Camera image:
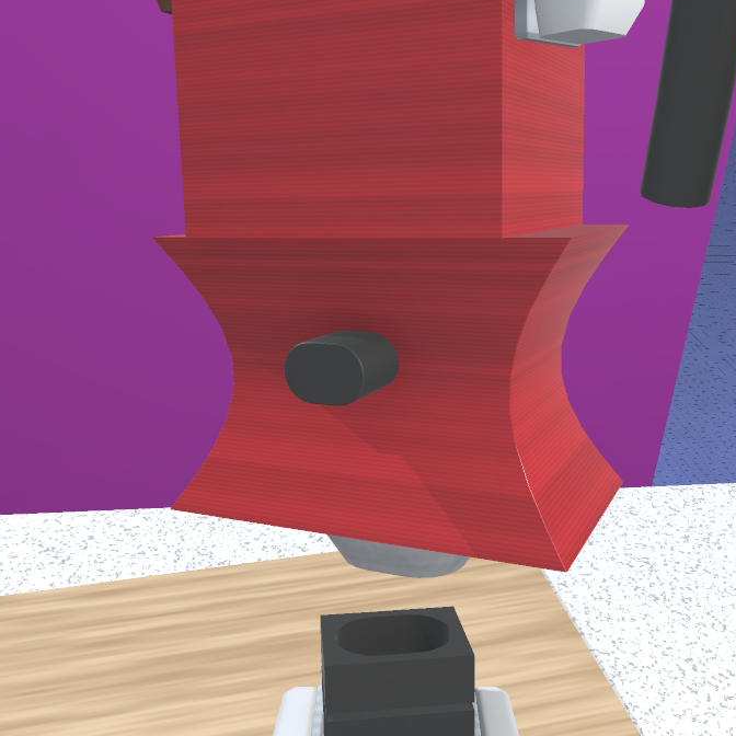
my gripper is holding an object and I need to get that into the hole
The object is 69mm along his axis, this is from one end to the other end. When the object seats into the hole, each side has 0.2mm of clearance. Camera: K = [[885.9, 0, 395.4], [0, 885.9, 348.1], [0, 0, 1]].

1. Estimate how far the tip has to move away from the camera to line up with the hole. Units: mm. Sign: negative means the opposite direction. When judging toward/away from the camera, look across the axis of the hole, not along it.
40.7
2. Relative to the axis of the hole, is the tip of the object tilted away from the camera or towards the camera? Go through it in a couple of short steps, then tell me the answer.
If it were straight, the object would be seen about 69° from end-on
It's seen about 67° from end-on
Its back end leans 69 - 67 = 2° towards the camera, so its tip points away from the camera
Answer: away
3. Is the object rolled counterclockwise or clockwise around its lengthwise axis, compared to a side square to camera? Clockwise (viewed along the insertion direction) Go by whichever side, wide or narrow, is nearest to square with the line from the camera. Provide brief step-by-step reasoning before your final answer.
Across its tip, its midline runs from x=349, y=547 to x=462, y=565
Square to the camera, that would run from x=342, y=557 to x=466, y=554
So it's rolled about 25° clockwise
Answer: clockwise
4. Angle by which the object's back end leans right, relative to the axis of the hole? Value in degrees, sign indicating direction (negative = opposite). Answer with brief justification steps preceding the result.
Tip at x=404, y=556
30 mm back along its center line: x=397, y=213
If it were straight, that would be at x=399, y=213
The difference has a component of 2.4 px left
At about 12.03 px/mm, that's 2.4 / 12.03 = 0.2 mm
Its back end leans asin(0.2 / 30) = 0° that way
Answer: 0
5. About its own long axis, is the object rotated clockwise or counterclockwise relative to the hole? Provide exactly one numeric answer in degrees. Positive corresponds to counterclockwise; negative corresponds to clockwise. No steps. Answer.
-32
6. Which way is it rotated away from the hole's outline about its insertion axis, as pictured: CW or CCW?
CW
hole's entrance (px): x=393, y=634
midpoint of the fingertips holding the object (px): x=392, y=69
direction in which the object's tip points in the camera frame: [0.02, 0.98, 0.17]
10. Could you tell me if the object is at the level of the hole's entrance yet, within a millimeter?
no
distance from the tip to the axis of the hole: 40.8 mm
